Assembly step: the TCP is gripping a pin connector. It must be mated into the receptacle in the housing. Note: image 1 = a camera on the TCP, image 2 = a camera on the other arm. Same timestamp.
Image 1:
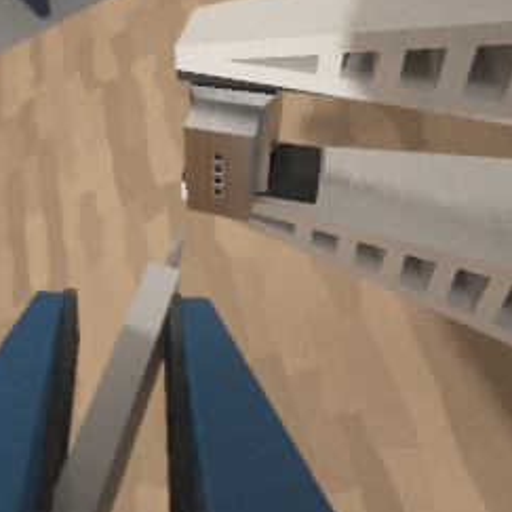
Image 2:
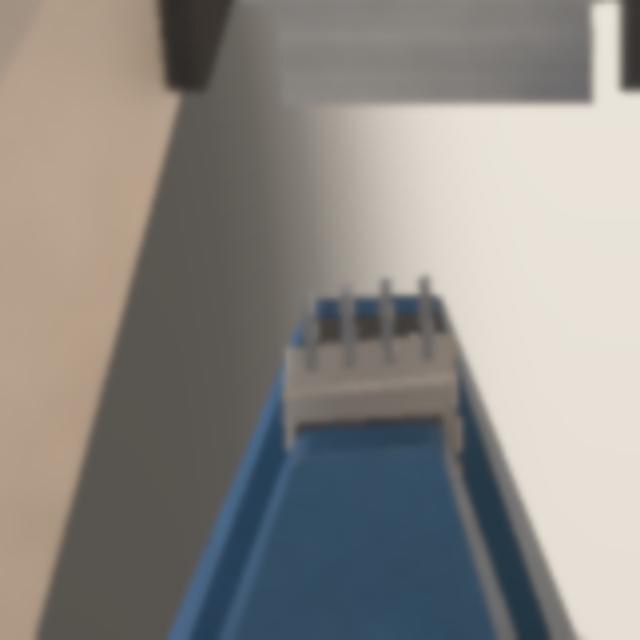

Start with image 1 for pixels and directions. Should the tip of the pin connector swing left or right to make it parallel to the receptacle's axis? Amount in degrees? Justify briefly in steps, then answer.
Tip at (180, 248)
20 mm back along its center line: (122, 403)
If it were straight, that would be at (122, 403)
The difference has a component of 0.0 px right
At about 10.36 px/mm, that's 0.0 / 10.36 = 0.0 mm
Its tail end leans asin(0.0 / 20) = 0° that way
Answer: 0°
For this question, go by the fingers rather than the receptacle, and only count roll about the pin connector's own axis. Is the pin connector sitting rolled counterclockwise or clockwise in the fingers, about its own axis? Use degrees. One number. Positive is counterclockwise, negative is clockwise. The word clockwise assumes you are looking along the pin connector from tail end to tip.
+1
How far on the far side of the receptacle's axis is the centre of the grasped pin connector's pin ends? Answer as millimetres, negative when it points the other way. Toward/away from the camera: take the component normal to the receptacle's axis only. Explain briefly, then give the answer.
Image 1: tip at (180, 248), receptacle at (217, 176)
Image 2: tip at (365, 285), receptacle at (447, 37)
Let g be the gap along the axis, d the offset away from image 1's camera, and s the offset to the right in image 1
s ≈ -1.4 mm
In image 1 it looks 10.1 mm out along the axis: 0.71 g + 0.71 d + 0.01 s = 10.1
In image 2 it looks -6.0 mm across the axis (right is positive): 0.99 d + 0.12 s = -6.0
Solving: g = 20.1 mm, d = -5.9 mm
Answer: -5.9
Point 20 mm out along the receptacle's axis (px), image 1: (181, 276)
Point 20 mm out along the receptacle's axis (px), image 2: (457, 283)
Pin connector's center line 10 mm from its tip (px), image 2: (372, 398)
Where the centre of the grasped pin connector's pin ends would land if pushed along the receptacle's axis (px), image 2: (349, 38)
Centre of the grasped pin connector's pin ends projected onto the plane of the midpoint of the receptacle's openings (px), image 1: (217, 147)
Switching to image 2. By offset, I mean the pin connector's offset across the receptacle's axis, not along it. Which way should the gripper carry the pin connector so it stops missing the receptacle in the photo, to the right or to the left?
It should carry it to the right.
